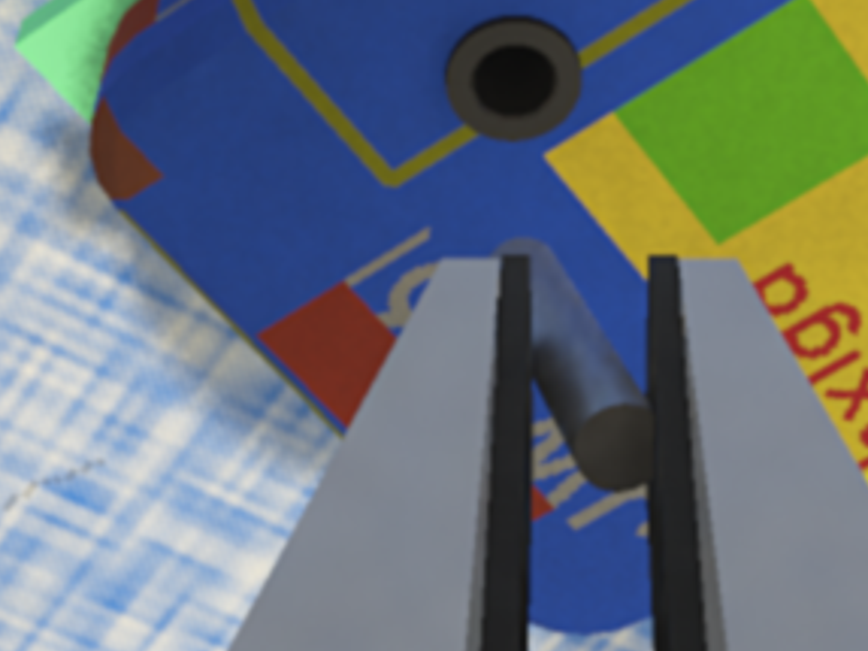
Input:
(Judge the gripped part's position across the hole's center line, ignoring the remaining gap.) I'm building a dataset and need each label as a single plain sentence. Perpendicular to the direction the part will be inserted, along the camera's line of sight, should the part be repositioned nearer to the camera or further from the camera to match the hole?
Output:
It should be repositioned nearer to the camera.

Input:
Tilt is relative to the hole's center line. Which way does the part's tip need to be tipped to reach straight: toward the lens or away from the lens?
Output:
Toward the lens, by 16°.

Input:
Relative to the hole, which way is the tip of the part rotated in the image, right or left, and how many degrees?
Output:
Left, 8 degrees

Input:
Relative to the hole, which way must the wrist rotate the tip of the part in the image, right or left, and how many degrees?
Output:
Right, 8 degrees

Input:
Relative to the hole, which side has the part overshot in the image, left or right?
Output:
Left

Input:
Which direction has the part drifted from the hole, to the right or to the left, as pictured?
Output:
It has drifted to the left.
